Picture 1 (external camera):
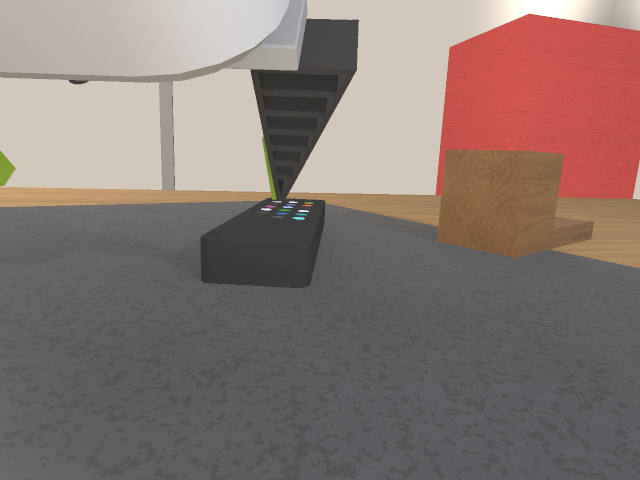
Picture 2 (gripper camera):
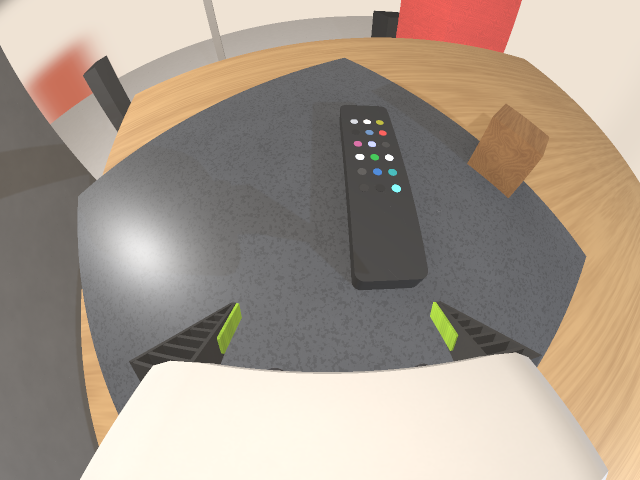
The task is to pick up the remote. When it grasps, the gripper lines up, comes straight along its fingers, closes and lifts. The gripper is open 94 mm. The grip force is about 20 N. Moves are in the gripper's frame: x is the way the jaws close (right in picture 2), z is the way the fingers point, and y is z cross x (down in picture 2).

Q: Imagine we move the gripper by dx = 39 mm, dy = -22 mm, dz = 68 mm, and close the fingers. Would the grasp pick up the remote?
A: Yes

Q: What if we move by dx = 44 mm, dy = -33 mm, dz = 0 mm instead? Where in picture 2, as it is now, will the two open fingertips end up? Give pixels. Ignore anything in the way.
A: (331, 246) and (512, 245)

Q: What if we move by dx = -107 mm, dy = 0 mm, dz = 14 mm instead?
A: (110, 283) and (225, 294)

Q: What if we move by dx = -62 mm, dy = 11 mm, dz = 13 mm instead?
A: (160, 305) and (308, 316)

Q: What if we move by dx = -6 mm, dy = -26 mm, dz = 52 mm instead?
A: (251, 230) and (399, 229)
